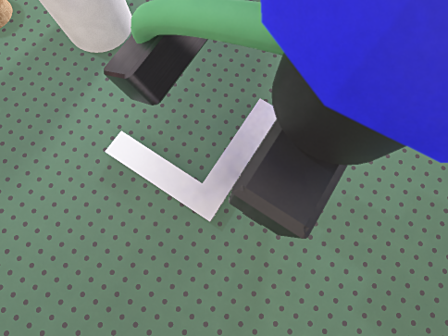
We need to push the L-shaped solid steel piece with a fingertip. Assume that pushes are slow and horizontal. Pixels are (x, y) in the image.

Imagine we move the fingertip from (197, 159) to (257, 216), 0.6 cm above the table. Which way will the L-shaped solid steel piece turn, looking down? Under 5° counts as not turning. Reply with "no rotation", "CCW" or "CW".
no rotation
